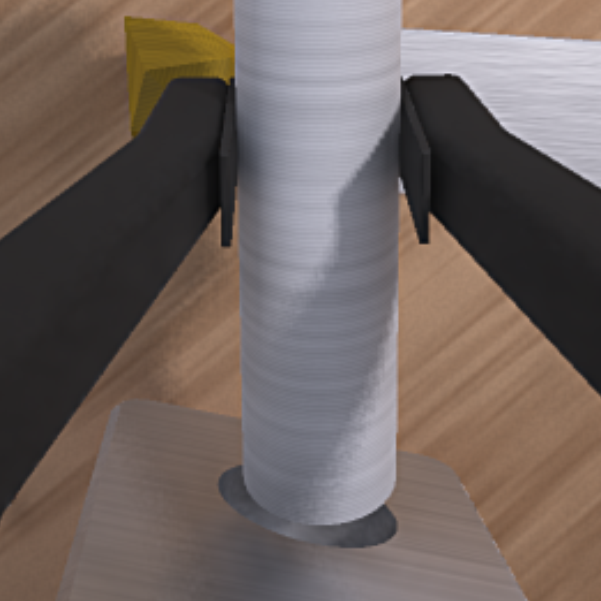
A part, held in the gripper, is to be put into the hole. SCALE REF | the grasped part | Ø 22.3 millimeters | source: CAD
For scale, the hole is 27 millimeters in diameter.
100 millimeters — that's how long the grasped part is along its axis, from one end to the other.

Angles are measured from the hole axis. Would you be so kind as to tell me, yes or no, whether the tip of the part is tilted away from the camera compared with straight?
Yes
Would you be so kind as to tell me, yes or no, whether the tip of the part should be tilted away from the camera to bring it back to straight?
No
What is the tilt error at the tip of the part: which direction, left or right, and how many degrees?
Right, 10.4°
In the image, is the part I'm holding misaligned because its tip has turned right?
Yes
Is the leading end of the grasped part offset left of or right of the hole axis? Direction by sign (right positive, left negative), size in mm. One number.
0.8
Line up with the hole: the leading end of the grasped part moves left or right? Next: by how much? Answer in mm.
0.8 mm left
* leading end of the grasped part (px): (319, 471)
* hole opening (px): (307, 502)
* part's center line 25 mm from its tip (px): (318, 314)
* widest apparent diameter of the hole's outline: 185 px
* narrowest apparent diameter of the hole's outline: 71 px
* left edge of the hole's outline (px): (219, 478)
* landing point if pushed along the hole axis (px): (311, 508)
